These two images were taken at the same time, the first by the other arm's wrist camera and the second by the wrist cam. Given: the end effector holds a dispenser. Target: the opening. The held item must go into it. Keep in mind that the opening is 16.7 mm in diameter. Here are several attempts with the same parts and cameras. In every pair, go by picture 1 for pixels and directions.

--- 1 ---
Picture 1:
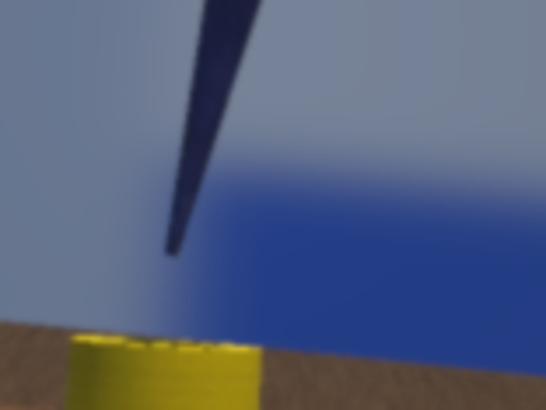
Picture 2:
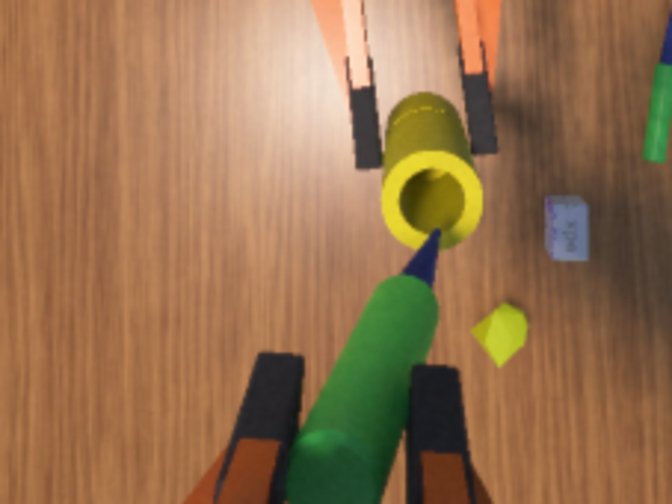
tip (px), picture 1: (170, 255)
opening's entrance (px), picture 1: (166, 343)

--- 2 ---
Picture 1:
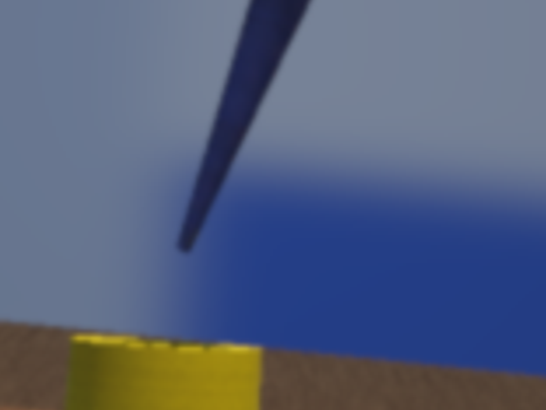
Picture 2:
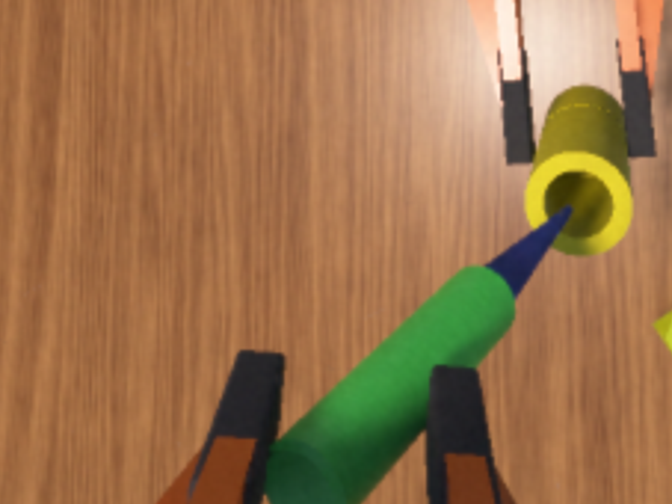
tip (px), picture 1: (182, 250)
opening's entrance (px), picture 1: (166, 343)

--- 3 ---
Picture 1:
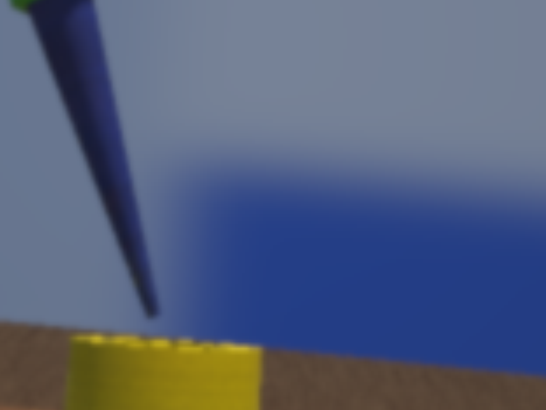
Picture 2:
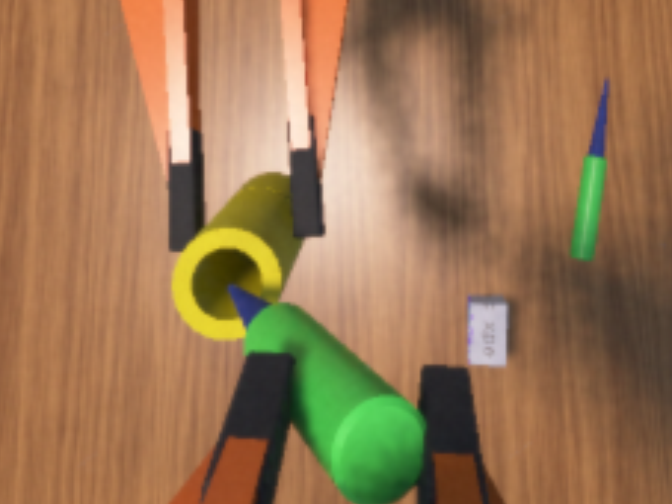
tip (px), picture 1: (154, 317)
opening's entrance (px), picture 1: (166, 343)

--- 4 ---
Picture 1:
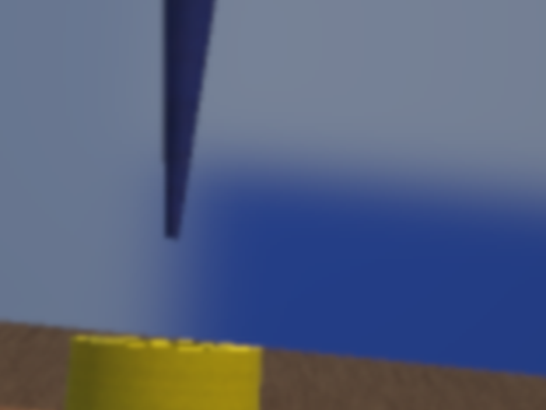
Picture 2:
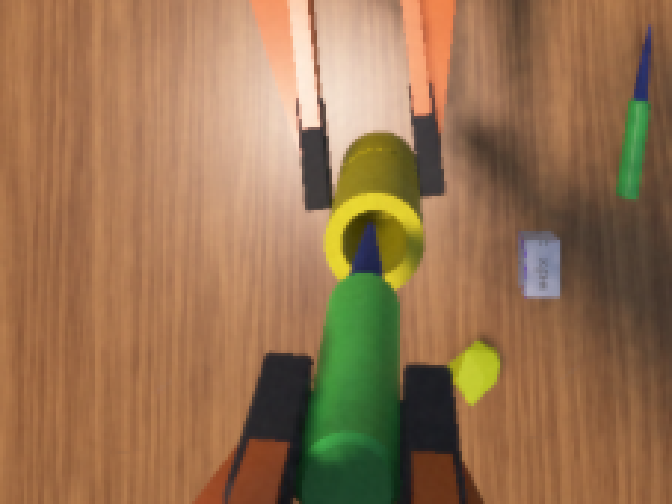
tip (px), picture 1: (171, 238)
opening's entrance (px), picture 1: (166, 343)
